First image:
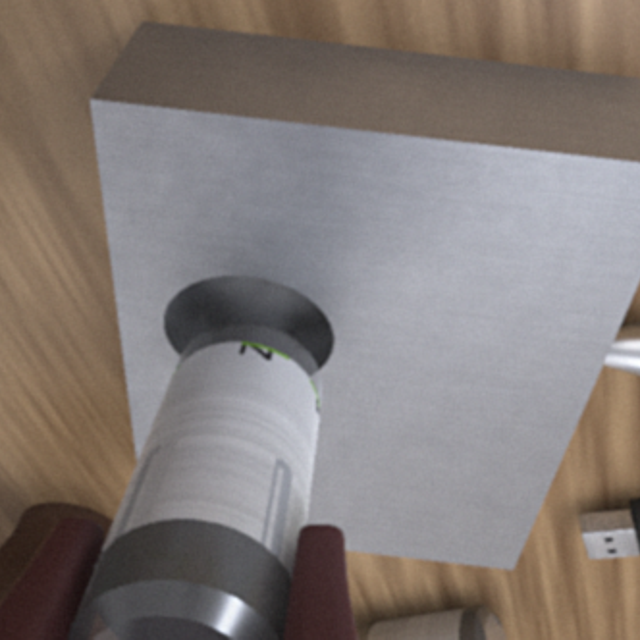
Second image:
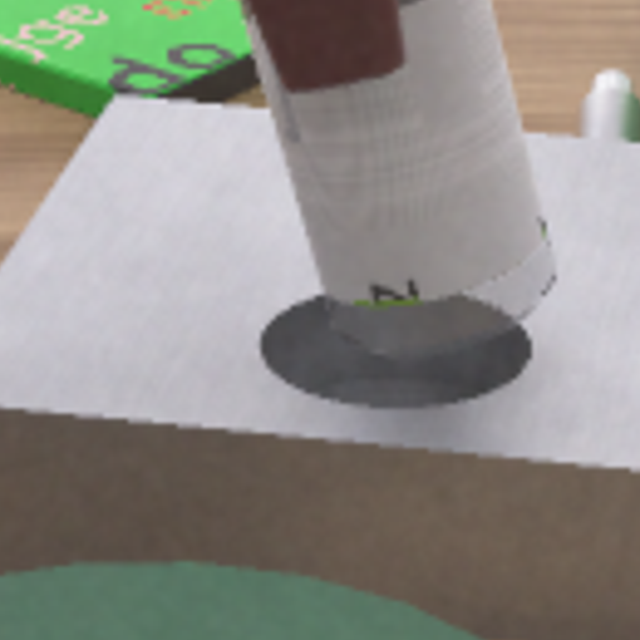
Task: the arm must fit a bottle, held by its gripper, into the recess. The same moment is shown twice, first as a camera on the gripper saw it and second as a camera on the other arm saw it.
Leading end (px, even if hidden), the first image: [250, 375]
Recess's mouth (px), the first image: [248, 334]
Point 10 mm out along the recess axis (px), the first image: [235, 393]
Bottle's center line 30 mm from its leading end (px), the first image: [203, 558]
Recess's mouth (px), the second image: [396, 344]
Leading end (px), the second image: [449, 313]
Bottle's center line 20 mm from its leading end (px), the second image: [398, 125]
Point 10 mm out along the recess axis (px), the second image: [396, 252]
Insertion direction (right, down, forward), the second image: [-0.05, 0.83, 0.55]
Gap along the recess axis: 3.5 mm
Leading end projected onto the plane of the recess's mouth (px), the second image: [449, 345]
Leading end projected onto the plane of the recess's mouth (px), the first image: [255, 356]
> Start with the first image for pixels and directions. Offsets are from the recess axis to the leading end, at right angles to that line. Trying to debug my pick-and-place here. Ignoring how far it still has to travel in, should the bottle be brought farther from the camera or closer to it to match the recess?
Closer
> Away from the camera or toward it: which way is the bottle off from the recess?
away
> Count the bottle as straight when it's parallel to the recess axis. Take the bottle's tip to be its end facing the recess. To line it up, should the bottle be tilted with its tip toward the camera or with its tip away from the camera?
Tilt it 14.9° with its tip toward the camera.
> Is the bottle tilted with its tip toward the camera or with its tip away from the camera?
It's tilted 14.9° with its tip away from the camera.
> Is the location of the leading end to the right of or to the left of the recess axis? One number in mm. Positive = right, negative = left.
1.7
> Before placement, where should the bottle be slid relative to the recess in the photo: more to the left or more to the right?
It should be slid more to the left.
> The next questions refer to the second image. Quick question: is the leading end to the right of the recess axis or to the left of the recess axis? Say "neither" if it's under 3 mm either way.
Right
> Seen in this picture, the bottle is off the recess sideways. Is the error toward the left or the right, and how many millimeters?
Toward the right, 5.3 mm
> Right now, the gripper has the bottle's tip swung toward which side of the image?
Right
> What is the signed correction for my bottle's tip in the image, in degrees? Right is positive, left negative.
-14.8°
